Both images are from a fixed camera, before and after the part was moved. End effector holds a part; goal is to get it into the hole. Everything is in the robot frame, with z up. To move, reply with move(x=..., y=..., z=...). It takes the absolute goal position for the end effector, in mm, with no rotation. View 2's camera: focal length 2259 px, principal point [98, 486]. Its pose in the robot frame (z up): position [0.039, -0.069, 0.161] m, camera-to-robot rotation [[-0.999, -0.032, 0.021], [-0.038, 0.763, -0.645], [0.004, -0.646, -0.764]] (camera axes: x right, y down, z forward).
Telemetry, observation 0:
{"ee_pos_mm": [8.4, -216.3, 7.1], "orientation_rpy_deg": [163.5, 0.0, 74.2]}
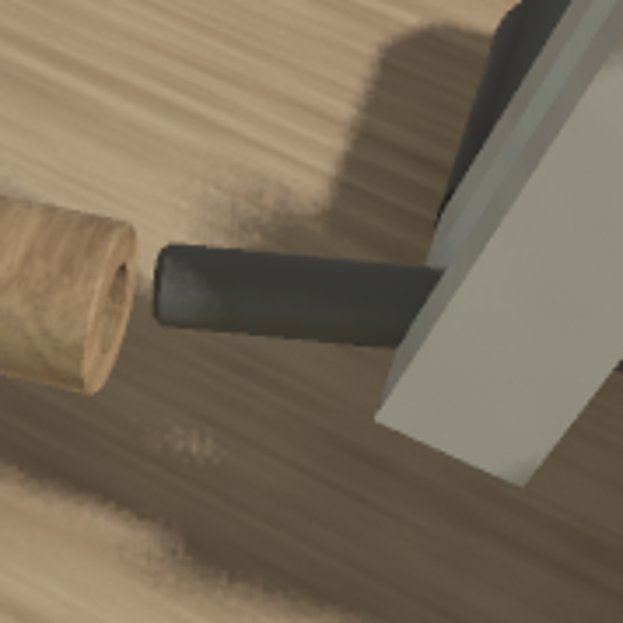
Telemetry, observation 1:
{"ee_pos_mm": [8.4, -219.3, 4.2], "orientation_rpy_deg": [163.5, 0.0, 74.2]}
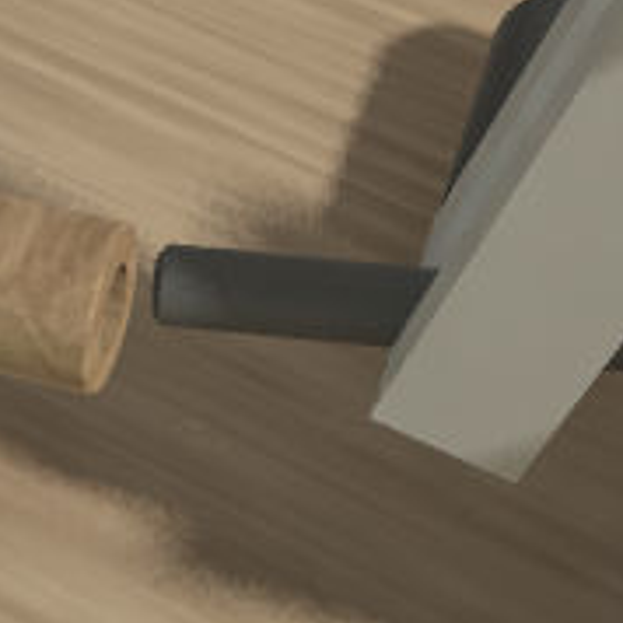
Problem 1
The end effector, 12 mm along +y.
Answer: move(x=8.4, y=-207.3, z=4.2)
